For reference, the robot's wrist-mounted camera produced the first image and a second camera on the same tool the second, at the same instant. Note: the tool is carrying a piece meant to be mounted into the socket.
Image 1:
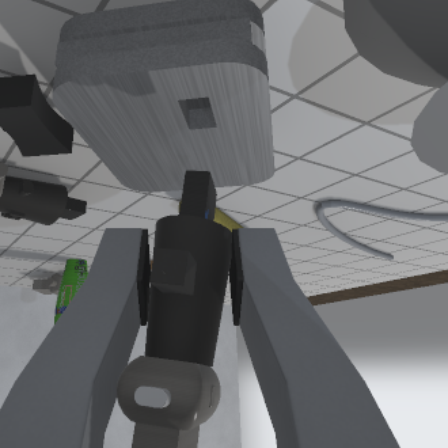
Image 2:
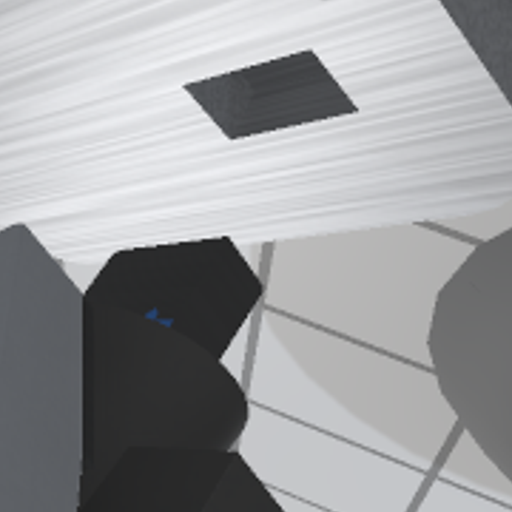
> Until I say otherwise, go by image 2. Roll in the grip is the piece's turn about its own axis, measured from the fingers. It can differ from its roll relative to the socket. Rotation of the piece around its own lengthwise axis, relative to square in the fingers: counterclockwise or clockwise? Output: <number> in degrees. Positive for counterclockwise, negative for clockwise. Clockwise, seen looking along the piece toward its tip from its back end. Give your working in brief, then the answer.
Across its tip, its midline runs from [171, 243] to [205, 290]
Square in the fingers, that would run from [175, 243] to [201, 290]
So it's rolled about 10° counterclockwise
=> 10

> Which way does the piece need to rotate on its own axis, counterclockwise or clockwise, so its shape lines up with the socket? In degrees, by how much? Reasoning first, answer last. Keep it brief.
Across its tip, its midline runs from [171, 243] to [205, 290]
Matched to the socket, that would run from [170, 243] to [205, 290]
So it's rolled about 1° clockwise
=> counterclockwise, 1°

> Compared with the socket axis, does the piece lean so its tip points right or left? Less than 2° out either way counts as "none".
right

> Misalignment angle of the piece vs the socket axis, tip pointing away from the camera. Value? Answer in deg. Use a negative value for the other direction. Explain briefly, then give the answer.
Tip at [188, 267]
10 mm back along its center line: [138, 341]
If it were straight, that would be at [146, 350]
The difference has a component of 3.9 px toward the camera
At about 4.36 px/mm, that's 3.9 / 4.36 = 0.9 mm
Its back end leans asin(0.9 / 10) = 5° that way, so its tip points away from the camera
=> 5

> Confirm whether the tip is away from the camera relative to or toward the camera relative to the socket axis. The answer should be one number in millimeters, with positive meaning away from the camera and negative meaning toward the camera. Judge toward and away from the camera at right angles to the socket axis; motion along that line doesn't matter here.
0.4

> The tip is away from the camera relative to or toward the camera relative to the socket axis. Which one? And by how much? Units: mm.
away, 0.4 mm
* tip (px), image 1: [202, 181]
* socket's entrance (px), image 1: [198, 114]
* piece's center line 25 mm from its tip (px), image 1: [190, 271]
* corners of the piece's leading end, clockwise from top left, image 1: [186, 170], [210, 171], [216, 191], [195, 190]
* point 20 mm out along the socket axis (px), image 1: [199, 176]
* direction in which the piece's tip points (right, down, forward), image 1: [0.13, -0.91, 0.40]
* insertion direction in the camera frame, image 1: [-0.01, -0.91, 0.41]
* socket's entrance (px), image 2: [267, 97]
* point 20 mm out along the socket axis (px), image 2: [190, 249]
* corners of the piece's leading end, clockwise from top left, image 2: [119, 250], [228, 235], [262, 285], [153, 294]
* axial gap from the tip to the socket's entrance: 21.6 mm
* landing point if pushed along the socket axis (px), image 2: [272, 102]
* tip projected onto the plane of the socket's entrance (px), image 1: [200, 114]
